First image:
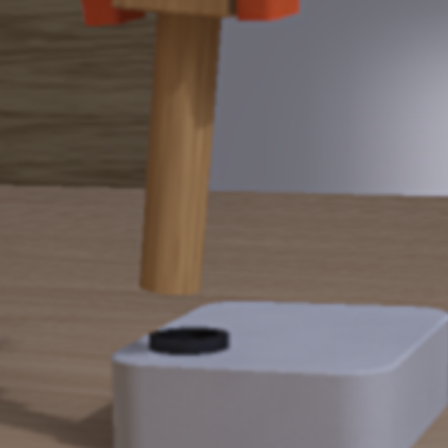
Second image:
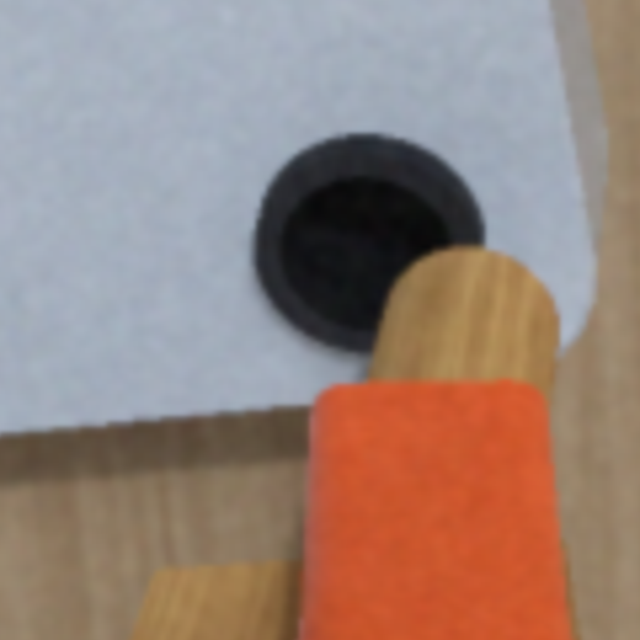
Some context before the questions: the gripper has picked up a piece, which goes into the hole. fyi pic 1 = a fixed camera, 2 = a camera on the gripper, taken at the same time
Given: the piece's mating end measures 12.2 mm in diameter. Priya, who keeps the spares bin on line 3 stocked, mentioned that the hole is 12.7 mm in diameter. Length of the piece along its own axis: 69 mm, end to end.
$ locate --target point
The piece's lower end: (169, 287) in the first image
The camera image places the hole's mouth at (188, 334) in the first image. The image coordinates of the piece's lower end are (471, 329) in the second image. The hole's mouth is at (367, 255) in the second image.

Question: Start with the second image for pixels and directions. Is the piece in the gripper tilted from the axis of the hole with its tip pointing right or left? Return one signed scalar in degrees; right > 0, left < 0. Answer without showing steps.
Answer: +1.1
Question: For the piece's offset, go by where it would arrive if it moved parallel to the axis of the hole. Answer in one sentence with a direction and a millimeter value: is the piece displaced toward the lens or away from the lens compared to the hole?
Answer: It is displaced 2.2 mm toward the lens.
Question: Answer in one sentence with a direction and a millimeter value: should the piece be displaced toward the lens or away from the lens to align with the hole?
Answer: It should be displaced 2.2 mm away from the lens.
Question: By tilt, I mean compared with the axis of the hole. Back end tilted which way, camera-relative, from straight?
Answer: Toward the camera.
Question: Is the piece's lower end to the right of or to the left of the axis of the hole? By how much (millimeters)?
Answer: right, 8.2 mm
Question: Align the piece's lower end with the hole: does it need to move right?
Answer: no
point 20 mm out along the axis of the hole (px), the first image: (186, 235)
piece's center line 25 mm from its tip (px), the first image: (179, 159)
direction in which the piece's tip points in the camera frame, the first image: [-0.06, 0.93, 0.36]
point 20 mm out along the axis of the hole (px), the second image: (333, 404)
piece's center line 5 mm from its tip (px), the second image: (465, 360)
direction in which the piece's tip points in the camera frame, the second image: [0.12, -0.31, 0.94]
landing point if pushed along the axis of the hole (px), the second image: (484, 251)
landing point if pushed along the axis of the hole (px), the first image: (171, 341)
